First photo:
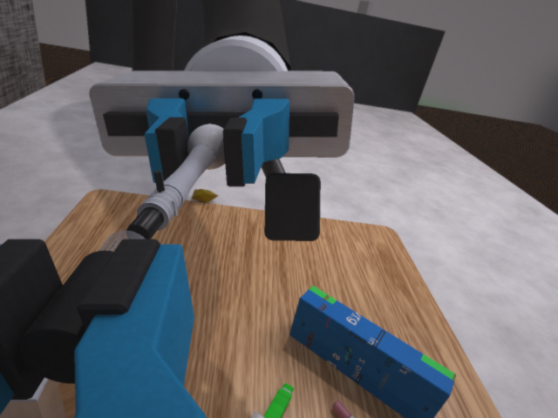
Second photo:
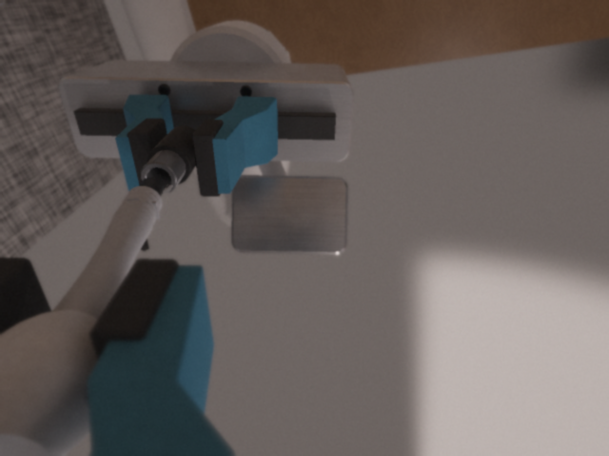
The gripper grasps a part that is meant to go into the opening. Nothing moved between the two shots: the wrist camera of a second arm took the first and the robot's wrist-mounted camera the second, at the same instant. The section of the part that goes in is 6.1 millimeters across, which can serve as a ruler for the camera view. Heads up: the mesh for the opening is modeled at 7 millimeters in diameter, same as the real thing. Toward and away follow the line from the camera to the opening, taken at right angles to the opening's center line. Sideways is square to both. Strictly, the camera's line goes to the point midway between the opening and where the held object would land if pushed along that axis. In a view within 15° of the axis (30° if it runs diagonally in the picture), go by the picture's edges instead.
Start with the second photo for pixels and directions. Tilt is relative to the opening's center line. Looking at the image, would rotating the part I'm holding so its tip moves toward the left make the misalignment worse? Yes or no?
Yes

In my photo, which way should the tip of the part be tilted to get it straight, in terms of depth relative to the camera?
Toward the camera

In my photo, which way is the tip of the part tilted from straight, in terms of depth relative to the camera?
Away from the camera

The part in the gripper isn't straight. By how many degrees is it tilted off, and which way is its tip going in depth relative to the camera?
4.5°, tip away from the camera
